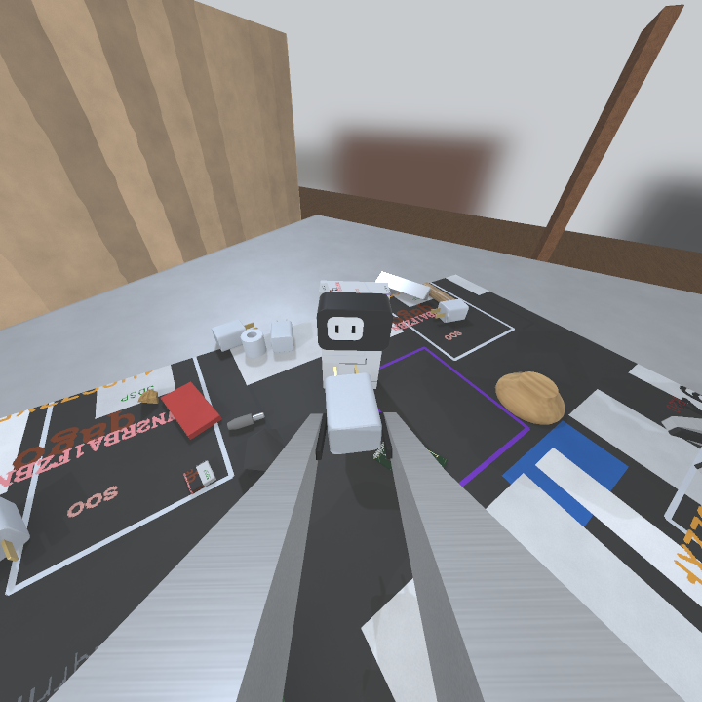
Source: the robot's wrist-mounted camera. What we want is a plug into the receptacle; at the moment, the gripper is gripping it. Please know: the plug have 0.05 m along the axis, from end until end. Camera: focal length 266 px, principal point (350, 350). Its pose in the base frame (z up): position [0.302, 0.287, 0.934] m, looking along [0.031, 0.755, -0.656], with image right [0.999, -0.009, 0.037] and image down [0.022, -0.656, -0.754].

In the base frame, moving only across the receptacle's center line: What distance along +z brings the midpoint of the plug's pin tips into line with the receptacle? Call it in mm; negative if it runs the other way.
-4.3
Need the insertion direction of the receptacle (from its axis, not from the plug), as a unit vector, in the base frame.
[0.00, 1.00, 0.00]
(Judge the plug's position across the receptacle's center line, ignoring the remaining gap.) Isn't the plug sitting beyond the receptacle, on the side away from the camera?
No
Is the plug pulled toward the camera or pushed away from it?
pulled
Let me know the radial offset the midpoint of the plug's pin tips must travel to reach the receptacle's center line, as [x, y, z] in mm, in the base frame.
[-0.2, 0.0, -4.3]
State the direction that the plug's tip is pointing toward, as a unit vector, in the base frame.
[-0.11, 0.99, 0.01]
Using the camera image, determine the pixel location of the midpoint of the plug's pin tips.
(345, 368)
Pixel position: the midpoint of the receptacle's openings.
(345, 329)
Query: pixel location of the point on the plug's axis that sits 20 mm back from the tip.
(348, 393)
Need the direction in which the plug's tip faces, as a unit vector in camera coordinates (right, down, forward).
[-0.12, -0.66, 0.74]
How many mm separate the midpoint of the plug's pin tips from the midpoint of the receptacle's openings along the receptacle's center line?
47.4 mm
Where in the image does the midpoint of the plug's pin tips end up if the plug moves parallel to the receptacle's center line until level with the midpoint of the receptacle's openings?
(345, 324)
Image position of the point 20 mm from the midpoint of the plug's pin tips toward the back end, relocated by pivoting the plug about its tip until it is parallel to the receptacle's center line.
(345, 393)
